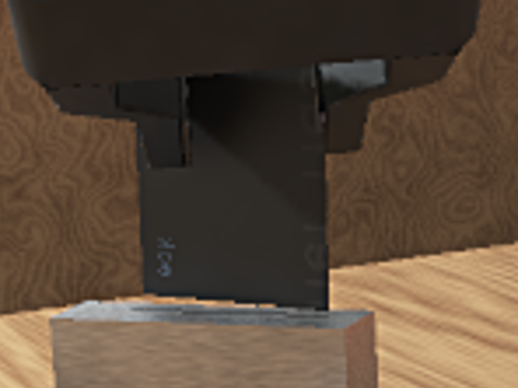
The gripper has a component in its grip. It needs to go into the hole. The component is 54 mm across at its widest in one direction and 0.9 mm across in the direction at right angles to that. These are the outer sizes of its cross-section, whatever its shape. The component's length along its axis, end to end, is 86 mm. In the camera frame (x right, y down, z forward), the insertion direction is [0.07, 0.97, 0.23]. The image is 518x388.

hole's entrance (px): [226, 312]
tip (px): [234, 302]
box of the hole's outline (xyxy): [128, 308, 327, 316]
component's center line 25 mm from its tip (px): [230, 205]
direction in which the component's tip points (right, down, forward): [0.04, 0.97, 0.25]
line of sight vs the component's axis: 77.5°
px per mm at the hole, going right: 4.0
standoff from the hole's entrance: 1.5 mm
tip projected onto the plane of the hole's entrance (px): [234, 308]

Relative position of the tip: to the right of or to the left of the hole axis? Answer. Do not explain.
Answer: right

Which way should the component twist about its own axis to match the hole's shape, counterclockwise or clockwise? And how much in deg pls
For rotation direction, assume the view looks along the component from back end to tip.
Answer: 5.5° counterclockwise

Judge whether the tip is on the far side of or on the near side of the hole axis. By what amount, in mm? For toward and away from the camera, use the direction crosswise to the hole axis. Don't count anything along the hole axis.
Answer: Unclear from this view: probably between 12.0 mm to the near side and 7.0 mm to the far side. I'd look again from closer, or from another side.

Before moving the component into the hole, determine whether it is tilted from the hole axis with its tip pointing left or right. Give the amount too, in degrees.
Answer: 1.4° left

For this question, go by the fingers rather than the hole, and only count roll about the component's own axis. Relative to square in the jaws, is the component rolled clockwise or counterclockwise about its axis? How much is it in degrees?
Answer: 30.7° clockwise
